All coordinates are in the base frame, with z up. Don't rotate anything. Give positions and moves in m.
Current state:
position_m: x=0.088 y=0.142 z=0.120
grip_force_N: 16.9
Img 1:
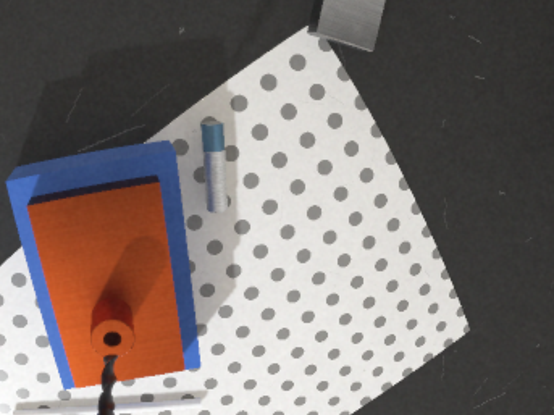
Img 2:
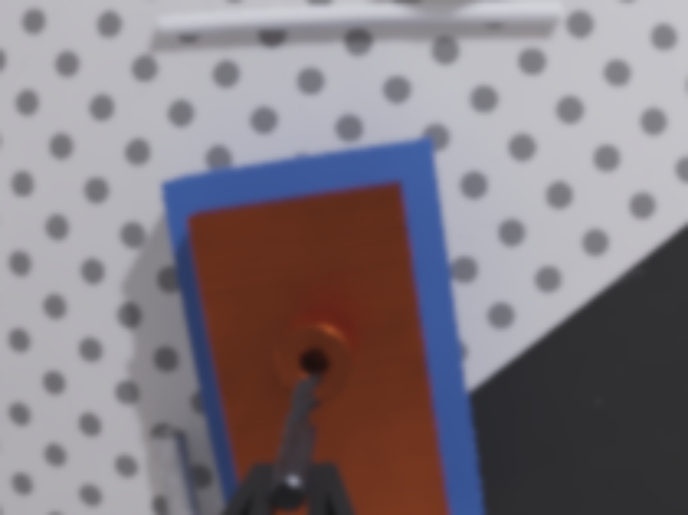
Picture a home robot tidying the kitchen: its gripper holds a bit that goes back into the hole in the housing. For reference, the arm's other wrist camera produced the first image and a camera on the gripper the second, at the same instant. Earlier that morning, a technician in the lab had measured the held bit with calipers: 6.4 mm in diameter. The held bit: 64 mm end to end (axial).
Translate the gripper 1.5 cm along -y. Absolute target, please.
x=0.088 y=0.127 z=0.120
